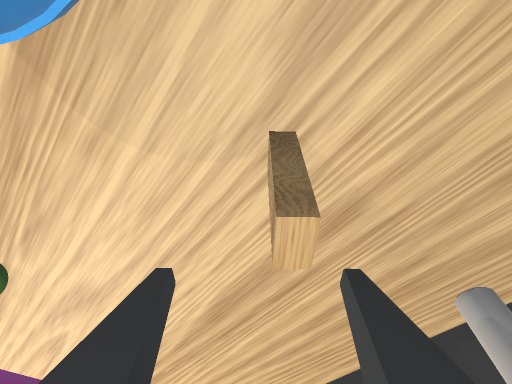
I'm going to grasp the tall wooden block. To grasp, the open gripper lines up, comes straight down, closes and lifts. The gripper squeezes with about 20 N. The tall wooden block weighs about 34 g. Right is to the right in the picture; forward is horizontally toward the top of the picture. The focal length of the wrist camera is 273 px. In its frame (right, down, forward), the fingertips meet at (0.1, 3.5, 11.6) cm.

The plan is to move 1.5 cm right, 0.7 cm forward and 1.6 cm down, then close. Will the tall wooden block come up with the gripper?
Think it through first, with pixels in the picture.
Open fingertips: (213, 237) and (369, 238)
Their height above the table: 9.0 cm
Way in: clear.
The fingers overlap it by 0.3 cm from their tips.
Width at the pads: 1.8 cm
Once gripped, the pads press on it head-on.
Weight: about 34 g
Center of mass: (286, 188), 0.2 cm horizontally from the middle of where it's gripped
The pads can hold that.
Answer: Yes

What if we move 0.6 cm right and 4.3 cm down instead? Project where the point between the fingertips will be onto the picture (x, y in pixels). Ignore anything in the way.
(268, 212)

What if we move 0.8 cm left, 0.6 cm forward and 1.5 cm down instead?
(240, 240)
